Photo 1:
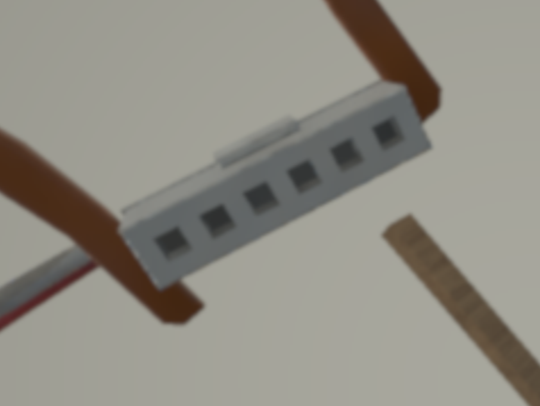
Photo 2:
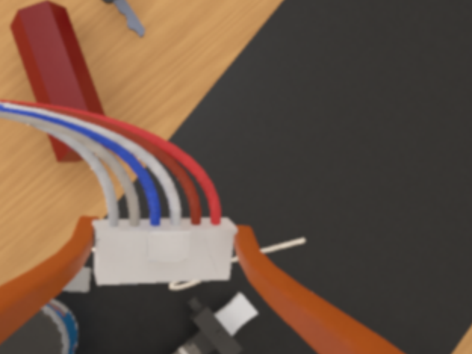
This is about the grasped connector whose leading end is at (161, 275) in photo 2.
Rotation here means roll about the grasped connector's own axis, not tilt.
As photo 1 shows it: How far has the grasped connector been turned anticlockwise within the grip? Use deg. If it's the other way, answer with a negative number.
-12.5

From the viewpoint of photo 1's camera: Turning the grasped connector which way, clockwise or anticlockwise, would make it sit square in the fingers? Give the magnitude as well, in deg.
Anticlockwise, 12.5°

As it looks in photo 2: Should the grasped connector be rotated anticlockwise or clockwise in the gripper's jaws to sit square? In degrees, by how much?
Clockwise, 12.5°
